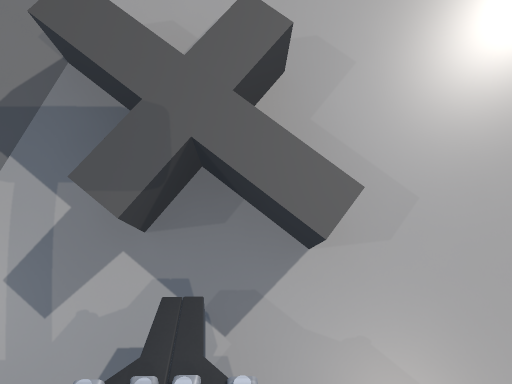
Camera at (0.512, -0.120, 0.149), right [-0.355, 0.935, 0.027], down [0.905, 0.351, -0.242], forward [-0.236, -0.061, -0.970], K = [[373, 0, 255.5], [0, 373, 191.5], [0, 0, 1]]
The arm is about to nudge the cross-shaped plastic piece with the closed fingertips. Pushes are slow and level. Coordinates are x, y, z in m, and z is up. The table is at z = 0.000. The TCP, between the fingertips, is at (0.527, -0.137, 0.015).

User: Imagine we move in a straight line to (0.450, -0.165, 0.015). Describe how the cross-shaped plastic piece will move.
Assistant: It slides along with almost no turn.
